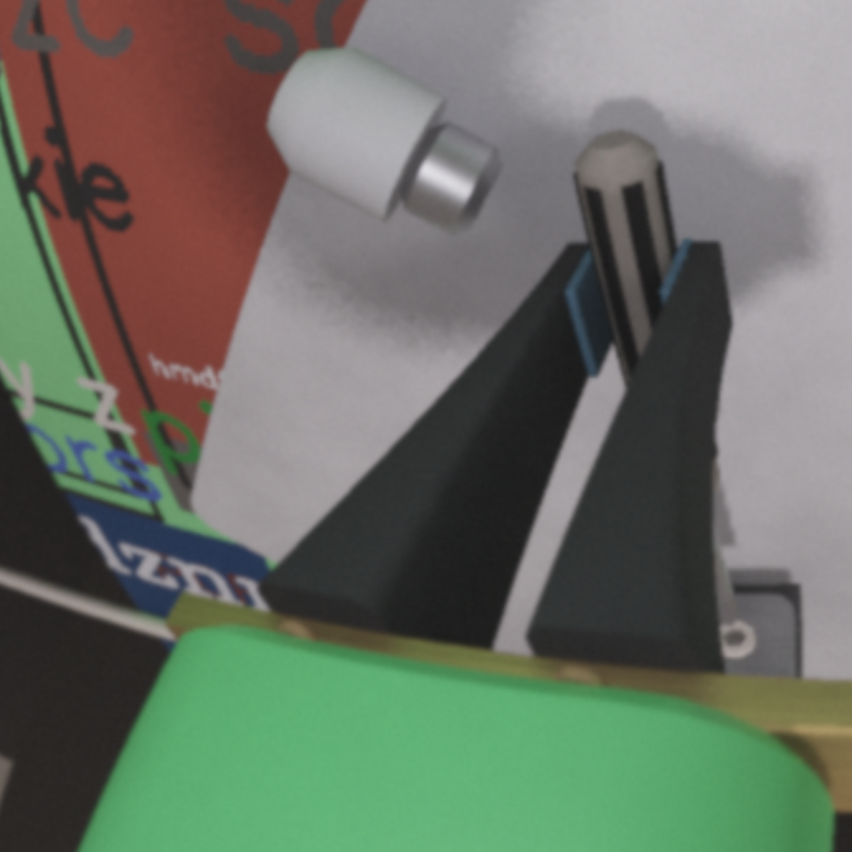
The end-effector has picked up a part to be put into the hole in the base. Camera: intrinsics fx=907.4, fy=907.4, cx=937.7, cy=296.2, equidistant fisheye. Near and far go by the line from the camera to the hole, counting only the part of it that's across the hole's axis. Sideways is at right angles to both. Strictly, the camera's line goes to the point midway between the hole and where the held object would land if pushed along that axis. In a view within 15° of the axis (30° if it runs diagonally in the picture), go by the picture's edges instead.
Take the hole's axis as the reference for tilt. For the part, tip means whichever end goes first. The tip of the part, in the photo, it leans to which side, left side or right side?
right
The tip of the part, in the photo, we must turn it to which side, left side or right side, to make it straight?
left
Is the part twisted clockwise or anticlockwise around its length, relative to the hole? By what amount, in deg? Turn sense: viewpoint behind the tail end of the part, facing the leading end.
Can't tell exactly from this view: probably between 30 degrees clockwise and 1 degree clockwise. I'd look again from closer, or from another side.
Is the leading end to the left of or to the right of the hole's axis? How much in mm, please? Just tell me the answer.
0 mm
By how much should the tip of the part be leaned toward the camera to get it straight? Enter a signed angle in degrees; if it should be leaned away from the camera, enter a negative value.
-5°
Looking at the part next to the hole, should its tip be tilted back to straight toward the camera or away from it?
Its tip should be tilted back away from the camera.
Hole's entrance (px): (734, 637)
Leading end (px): (727, 617)
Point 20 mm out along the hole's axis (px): (724, 595)
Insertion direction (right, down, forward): [-0.05, 0.77, 0.63]
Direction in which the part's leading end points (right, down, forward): [0.00, 0.82, 0.58]
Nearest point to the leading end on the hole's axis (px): (728, 614)
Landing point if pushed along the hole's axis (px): (733, 640)
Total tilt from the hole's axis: 5 degrees
